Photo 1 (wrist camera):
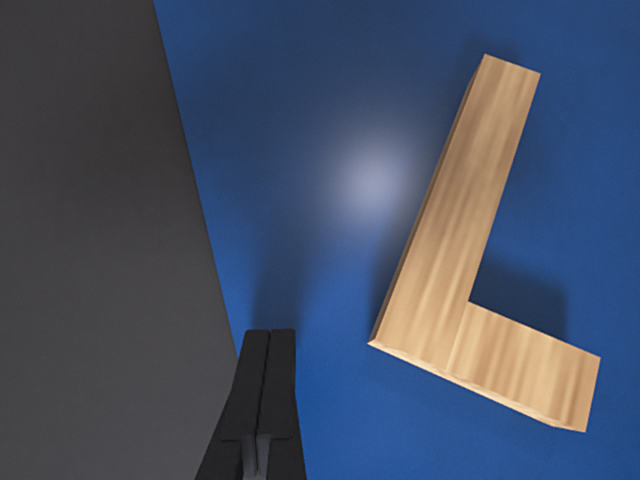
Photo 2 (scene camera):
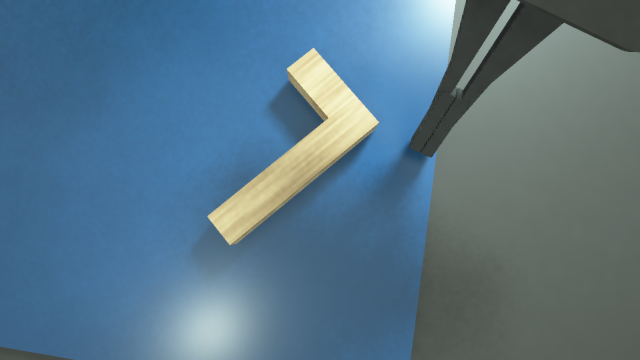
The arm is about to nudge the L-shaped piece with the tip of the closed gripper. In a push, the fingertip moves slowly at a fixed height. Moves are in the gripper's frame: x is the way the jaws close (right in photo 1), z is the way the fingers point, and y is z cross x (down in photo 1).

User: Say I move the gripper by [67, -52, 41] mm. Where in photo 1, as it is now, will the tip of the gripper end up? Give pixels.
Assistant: [479, 132]

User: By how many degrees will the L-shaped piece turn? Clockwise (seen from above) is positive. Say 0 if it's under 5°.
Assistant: 8
